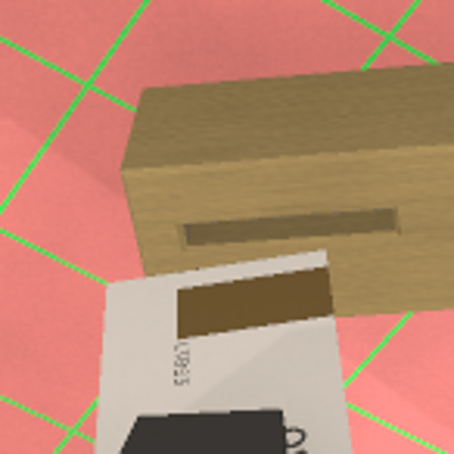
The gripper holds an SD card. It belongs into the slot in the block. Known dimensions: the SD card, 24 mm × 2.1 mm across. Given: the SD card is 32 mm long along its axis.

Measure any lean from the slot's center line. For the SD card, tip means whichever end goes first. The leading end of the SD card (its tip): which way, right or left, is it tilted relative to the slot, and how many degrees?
Left, 8°
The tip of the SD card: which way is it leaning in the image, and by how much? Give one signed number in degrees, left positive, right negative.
8°
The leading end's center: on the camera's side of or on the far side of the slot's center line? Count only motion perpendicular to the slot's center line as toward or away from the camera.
camera's side
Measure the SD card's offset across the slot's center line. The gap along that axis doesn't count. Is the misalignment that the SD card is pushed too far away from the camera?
No
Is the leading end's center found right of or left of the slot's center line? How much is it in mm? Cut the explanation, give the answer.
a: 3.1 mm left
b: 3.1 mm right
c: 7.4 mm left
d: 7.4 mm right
c
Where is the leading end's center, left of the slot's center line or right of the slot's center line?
left
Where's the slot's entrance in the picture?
[288, 231]
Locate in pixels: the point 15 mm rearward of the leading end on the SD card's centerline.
[221, 384]
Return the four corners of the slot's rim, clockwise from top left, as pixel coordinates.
[182, 228], [392, 212], [395, 234], [187, 250]
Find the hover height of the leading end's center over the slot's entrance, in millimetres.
12.7 mm
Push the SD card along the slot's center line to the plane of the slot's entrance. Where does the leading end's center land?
[230, 194]
